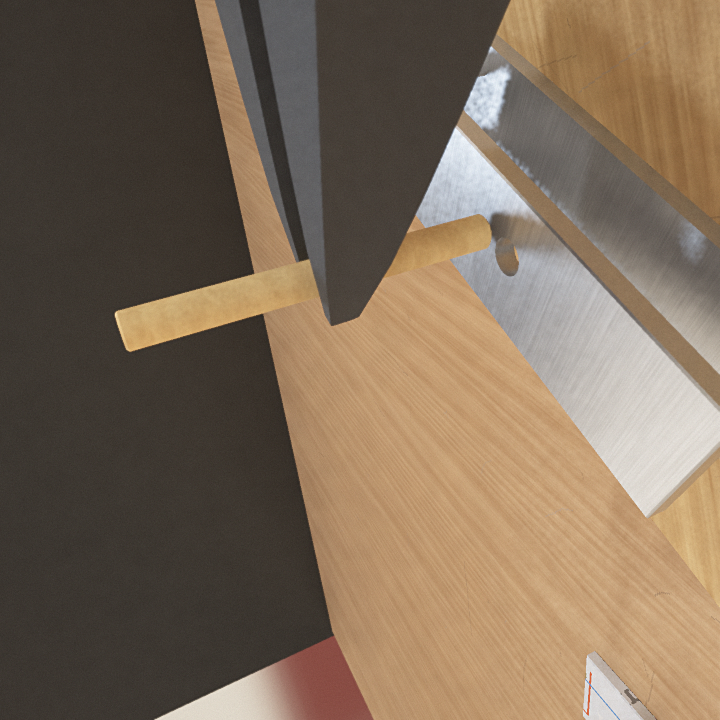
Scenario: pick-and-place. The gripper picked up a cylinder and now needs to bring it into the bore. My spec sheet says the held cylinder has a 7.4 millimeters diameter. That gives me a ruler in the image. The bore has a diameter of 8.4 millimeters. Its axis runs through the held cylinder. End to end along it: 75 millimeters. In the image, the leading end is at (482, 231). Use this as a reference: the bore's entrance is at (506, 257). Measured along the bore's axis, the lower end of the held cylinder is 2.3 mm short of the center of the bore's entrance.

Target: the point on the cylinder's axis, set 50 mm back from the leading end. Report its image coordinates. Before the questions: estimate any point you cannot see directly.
(254, 294)

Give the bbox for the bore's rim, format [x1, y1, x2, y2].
[495, 237, 518, 276]

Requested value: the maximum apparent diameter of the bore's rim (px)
40 px

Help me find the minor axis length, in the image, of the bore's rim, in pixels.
22 px

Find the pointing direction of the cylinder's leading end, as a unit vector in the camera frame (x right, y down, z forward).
[0.91, -0.30, 0.29]

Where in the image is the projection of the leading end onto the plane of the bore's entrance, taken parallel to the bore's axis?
(492, 228)

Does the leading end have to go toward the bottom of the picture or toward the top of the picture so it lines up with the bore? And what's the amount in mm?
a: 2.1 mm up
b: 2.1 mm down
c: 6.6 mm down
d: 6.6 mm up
c

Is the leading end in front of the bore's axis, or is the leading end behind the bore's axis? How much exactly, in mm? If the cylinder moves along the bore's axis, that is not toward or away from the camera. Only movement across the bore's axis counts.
Behind, 2.6 mm
